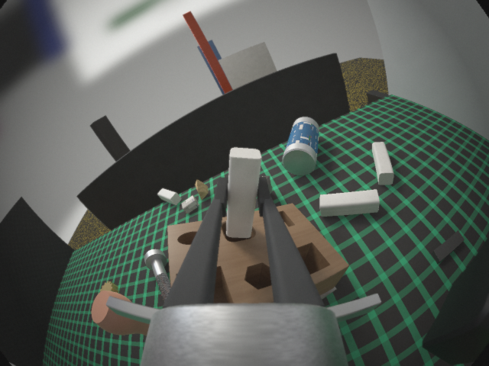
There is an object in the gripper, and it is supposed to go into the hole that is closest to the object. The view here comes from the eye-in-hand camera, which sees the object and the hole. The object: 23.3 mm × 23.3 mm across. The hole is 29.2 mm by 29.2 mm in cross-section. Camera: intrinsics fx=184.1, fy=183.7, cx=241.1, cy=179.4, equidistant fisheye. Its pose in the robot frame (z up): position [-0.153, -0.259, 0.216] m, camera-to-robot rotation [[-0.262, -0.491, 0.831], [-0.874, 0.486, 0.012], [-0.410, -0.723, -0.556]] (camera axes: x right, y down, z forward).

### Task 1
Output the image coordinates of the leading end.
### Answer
(238, 229)
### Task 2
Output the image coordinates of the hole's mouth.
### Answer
(238, 229)
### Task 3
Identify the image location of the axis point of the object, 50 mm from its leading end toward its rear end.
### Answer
(242, 184)
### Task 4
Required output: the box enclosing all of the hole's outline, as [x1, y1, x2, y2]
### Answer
[220, 217, 257, 242]
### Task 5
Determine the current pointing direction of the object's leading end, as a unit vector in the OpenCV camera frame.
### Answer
[-0.07, 0.89, 0.46]
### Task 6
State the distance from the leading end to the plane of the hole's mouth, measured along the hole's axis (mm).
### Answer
1.8 mm
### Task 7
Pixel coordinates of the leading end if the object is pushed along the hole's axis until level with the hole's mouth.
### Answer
(238, 230)
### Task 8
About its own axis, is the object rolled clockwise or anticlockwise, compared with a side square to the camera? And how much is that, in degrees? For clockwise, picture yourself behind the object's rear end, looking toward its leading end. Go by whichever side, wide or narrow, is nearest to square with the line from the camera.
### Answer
anticlockwise, 3°
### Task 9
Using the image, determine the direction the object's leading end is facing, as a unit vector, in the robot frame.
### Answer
[-0.04, 0.50, -0.86]
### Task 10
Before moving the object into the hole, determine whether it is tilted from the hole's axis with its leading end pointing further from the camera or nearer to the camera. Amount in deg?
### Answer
nearer, 1°
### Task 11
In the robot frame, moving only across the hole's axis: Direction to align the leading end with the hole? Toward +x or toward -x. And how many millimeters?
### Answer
+x, 2.3 mm
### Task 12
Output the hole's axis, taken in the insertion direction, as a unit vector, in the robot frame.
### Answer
[-0.03, 0.46, -0.89]
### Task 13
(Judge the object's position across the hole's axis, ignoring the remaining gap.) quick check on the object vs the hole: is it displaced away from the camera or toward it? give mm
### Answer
toward the camera, 2.2 mm
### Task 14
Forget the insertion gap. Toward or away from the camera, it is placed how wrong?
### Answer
Too much toward the camera
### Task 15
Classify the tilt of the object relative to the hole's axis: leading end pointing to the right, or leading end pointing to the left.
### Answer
left
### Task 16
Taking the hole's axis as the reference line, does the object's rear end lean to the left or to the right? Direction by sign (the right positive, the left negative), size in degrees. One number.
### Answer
3
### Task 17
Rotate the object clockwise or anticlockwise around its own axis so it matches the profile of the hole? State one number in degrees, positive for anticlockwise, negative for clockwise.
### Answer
19
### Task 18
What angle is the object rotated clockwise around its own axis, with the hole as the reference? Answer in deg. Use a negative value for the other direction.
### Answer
19
